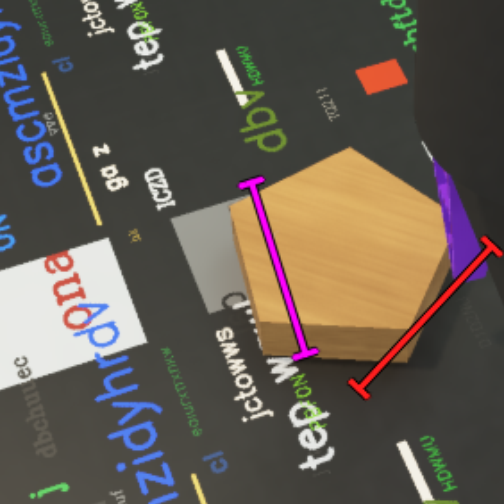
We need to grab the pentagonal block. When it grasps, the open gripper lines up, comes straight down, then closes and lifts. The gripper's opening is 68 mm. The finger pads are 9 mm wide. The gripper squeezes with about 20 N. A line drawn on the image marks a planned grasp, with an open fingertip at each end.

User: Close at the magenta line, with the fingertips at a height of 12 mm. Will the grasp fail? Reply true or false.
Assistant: false
